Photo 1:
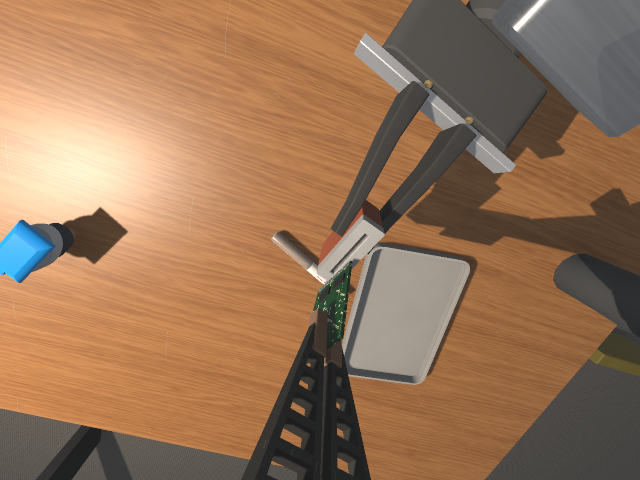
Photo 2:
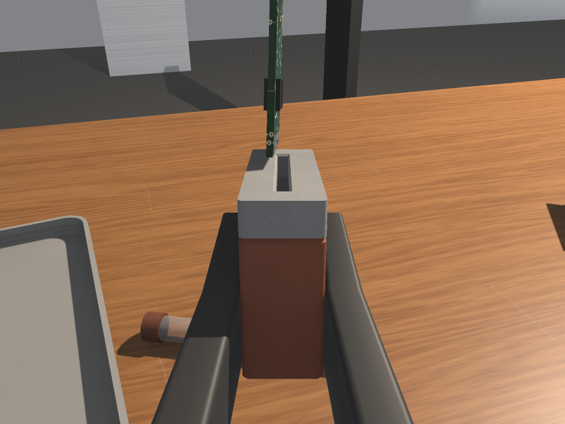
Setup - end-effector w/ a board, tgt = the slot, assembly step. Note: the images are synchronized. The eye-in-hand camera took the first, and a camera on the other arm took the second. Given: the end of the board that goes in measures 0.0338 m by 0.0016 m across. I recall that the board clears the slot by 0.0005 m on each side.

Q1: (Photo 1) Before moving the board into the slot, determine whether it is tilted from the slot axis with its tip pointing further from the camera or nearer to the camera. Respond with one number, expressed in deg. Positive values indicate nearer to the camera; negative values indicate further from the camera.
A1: 2
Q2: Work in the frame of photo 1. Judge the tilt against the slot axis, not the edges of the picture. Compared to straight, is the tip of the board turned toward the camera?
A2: Yes
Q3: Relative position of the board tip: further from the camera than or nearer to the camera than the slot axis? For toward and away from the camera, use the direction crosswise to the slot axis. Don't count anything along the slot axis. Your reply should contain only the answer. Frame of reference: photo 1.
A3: Further
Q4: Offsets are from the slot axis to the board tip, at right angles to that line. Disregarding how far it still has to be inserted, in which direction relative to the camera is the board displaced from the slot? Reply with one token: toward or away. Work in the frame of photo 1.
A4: away
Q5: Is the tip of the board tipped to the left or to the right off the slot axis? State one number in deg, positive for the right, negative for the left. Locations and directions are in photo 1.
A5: 4
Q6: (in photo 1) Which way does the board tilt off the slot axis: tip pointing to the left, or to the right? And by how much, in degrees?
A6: Right, 4°
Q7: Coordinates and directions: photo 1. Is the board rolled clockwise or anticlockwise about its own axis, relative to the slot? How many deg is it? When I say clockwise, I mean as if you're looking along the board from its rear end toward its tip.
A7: Clockwise, 2°
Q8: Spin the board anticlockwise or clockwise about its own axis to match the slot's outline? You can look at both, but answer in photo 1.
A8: Anticlockwise
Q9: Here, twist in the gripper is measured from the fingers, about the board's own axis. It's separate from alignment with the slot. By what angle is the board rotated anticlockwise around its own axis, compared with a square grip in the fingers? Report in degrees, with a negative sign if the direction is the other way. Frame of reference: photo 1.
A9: 6
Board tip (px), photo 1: [334, 276]
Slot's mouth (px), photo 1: [348, 255]
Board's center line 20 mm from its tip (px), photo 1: [330, 298]
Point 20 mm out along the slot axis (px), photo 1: [348, 274]
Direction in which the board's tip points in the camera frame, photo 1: [0.17, -0.52, 0.84]
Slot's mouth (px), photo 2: [282, 169]
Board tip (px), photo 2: [273, 148]
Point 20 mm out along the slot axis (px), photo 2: [282, 75]
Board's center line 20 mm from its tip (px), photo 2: [275, 66]
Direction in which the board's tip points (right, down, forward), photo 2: [-0.03, 0.97, 0.24]
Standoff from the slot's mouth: 1.4 mm
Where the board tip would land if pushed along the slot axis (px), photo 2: [273, 153]
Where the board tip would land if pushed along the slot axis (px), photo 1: [334, 275]
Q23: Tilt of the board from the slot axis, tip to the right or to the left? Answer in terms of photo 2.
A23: Left
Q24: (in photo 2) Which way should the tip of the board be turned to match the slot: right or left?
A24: Right
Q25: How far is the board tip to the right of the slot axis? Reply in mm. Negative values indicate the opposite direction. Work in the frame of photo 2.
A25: -2.2
